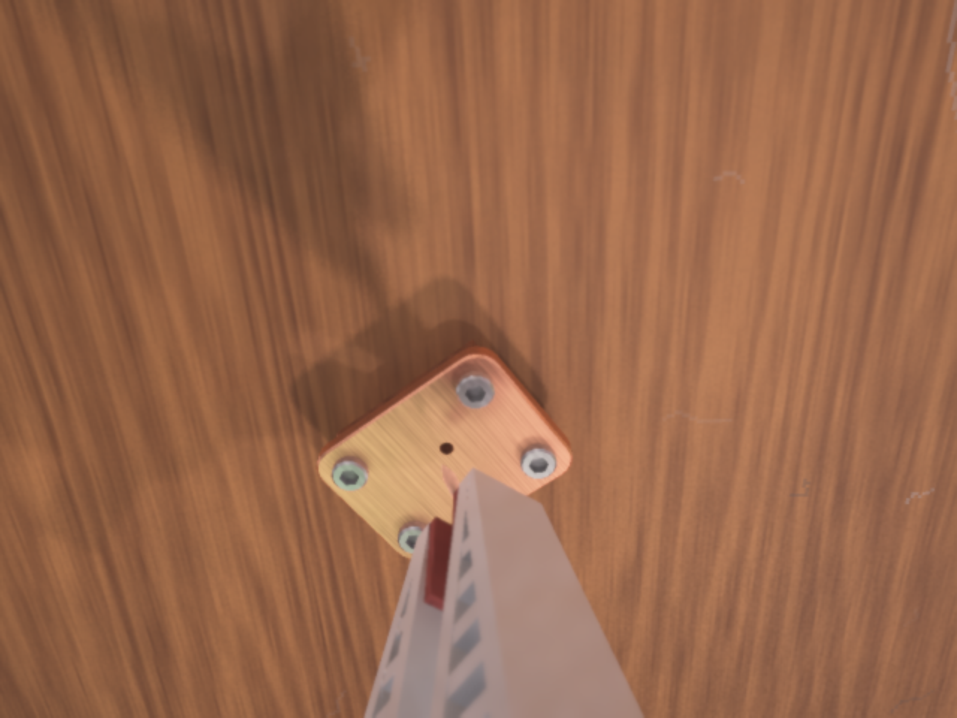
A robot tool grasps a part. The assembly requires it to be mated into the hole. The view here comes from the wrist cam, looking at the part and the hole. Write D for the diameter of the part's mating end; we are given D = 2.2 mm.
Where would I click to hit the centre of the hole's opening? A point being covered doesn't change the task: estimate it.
[446, 448]
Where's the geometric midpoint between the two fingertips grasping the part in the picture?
[478, 521]
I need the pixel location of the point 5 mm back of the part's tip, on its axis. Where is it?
[452, 482]
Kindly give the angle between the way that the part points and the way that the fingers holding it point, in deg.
19 degrees
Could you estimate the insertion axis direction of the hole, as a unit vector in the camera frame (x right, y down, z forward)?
[0.00, -0.46, 0.89]
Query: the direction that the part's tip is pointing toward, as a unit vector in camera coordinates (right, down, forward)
[-0.33, -0.45, 0.83]
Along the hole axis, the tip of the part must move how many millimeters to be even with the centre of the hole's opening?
6 mm
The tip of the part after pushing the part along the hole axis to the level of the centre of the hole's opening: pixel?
[444, 444]
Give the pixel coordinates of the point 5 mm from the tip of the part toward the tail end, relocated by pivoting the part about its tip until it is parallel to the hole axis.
[441, 483]
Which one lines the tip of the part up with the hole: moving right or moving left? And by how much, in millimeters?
0 mm
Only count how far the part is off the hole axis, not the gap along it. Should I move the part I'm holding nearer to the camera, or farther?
I should move it farther.
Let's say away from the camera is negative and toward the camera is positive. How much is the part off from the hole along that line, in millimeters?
+1 mm
